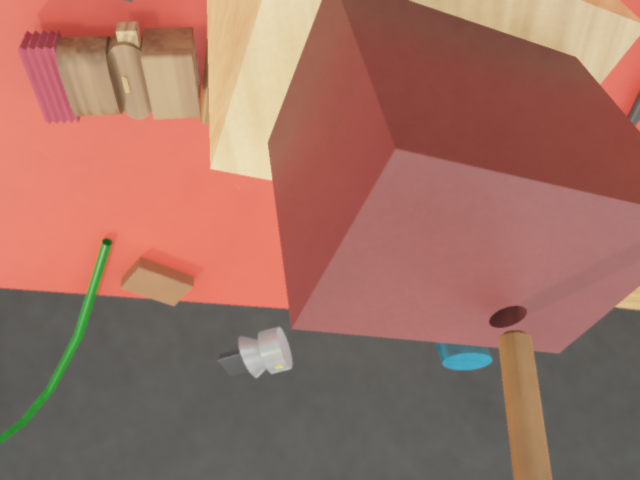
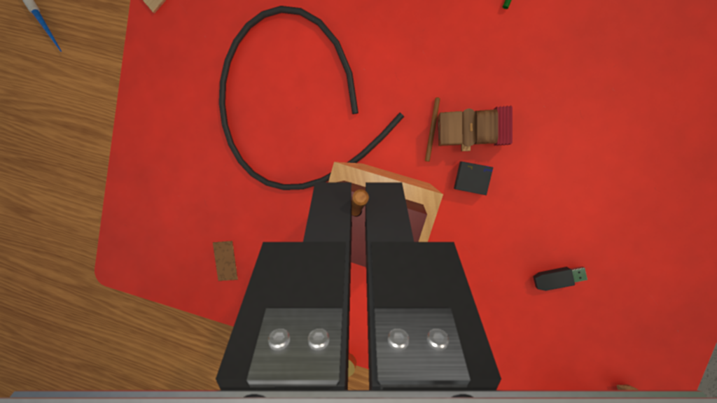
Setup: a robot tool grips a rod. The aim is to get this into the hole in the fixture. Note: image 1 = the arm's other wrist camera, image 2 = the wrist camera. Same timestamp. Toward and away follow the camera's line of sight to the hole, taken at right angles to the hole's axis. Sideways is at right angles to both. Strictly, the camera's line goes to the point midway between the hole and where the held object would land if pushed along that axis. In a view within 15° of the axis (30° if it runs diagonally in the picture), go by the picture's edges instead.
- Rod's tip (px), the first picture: (514, 333)
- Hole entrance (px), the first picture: (507, 317)
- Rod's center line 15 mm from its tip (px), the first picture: (527, 435)
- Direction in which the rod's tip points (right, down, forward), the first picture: [0.06, -0.85, 0.52]
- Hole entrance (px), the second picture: (356, 210)
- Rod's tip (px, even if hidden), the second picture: (355, 211)
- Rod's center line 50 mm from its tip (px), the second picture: (359, 200)
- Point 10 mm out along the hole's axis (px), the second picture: (352, 213)
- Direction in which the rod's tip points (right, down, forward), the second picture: [-0.04, 0.10, 0.99]
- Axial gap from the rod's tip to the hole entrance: 2.9 mm
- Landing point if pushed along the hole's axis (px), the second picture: (356, 210)
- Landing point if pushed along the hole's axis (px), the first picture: (507, 317)

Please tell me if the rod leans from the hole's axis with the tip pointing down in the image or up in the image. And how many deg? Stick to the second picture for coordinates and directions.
Down, 11.6°

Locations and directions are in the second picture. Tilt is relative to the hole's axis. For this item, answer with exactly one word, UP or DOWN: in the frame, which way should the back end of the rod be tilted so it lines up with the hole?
DOWN

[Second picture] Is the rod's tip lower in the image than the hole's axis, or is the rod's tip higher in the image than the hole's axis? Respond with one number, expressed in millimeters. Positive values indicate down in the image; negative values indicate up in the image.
-0.2
